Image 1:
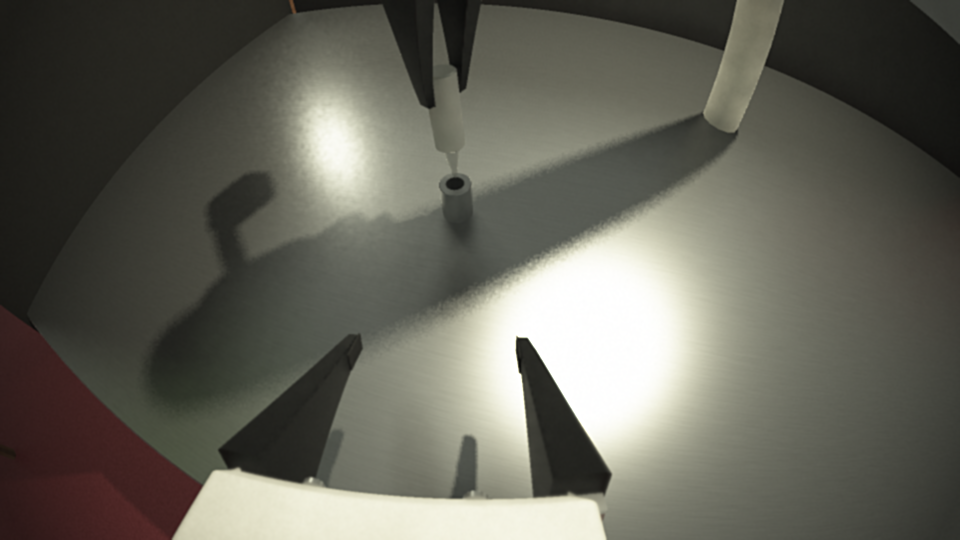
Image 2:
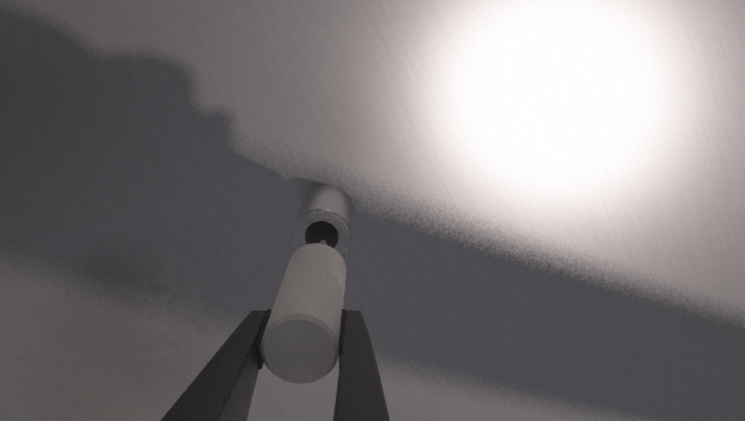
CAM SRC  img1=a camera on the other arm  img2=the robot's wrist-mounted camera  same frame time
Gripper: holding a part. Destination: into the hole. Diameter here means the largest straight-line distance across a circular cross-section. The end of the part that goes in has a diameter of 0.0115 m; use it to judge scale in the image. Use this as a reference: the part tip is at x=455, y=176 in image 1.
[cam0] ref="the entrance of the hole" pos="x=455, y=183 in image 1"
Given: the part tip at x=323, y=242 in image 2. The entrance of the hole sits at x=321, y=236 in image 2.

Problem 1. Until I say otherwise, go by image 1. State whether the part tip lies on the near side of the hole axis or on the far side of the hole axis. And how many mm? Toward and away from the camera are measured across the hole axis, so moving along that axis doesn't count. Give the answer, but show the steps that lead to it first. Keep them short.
Image 1: tip at x=455, y=176, hole at x=455, y=183
Image 2: tip at x=323, y=242, hole at x=321, y=236
Let g be the gap along the axis, d the offset away from image 1's camera, and s the offset to the right in image 1
s ≈ 0.7 mm
In image 1 it looks 4.4 mm out along the axis: 0.72 g + 0.7 d = 4.4
In image 2 it looks 2.0 mm out along the axis: 0.4 g - 0.81 d + 0.43 s = 2.0
Solving: g = 5.5 mm, d = 0.6 mm
Final answer: 0.6 mm to the far side
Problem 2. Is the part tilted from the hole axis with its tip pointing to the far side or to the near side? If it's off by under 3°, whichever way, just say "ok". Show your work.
If it were straight, the part would be seen about 47° from end-on
It's seen about 51° from end-on
Its rear end leans 51 - 47 = 4° to the far side, so its tip points to the near side
Final answer: near side
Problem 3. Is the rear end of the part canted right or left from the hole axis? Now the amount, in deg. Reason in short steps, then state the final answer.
Tip at x=455, y=176
50 mm back along its center line: x=445, y=114
If it were straight, that would be at x=449, y=116
The difference has a component of 3.7 px left
At about 1.69 px/mm, that's 3.7 / 1.69 = 2.2 mm
Its rear end leans asin(2.2 / 50) = 3° that way, so its tip points right
Final answer: 3° left
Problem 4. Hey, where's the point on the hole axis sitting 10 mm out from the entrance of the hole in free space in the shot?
x=453, y=172
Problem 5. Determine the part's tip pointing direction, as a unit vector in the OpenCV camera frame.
[0.07, 0.59, 0.81]
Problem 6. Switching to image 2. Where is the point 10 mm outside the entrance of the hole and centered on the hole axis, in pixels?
x=319, y=247
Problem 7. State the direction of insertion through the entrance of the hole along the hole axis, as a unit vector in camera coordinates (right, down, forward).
[0.00, -0.35, 0.94]
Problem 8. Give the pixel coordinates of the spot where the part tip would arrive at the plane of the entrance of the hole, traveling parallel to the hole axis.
x=324, y=236
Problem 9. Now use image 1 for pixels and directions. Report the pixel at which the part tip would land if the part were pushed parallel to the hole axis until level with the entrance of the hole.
x=456, y=182
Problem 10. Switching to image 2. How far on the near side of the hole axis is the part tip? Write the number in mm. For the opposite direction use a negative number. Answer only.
0.2
